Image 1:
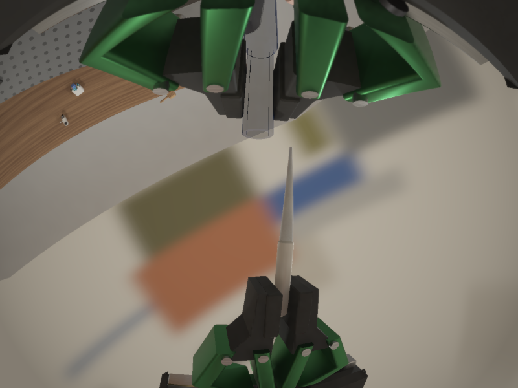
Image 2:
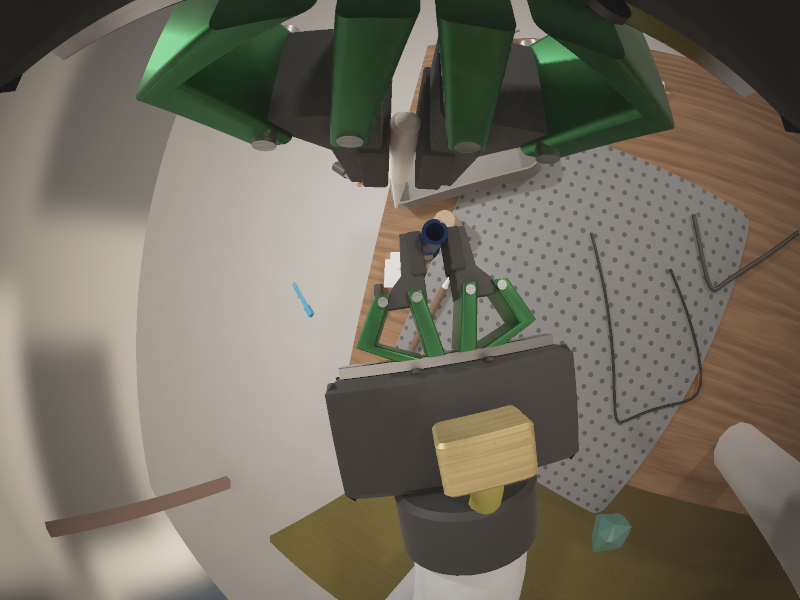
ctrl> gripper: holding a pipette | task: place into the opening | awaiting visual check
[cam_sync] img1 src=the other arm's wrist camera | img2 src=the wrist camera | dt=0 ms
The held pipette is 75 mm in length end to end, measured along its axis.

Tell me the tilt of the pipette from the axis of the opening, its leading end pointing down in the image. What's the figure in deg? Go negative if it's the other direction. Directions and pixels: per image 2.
0

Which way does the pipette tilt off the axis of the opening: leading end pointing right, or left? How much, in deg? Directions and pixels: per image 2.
2° left

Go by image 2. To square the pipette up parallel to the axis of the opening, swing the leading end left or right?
Right

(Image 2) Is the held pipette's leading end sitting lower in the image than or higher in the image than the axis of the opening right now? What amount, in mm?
11 mm higher

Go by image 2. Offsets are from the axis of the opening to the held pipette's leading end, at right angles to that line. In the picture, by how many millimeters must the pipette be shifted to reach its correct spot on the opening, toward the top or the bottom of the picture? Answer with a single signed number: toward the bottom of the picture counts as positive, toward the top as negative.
+11 mm

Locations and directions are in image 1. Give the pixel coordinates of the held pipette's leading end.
(290, 147)

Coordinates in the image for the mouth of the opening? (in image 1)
(257, 134)

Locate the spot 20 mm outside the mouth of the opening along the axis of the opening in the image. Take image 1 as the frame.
(256, 188)

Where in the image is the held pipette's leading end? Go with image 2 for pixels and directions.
(396, 207)

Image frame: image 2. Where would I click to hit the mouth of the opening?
(435, 231)

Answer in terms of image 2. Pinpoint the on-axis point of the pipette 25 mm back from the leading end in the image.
(398, 189)

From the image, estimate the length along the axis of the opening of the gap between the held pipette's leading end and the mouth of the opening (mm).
0

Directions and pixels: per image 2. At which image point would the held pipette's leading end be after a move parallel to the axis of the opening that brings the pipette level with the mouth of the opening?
(396, 207)

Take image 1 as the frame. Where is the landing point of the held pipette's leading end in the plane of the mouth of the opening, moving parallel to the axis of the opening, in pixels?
(290, 146)
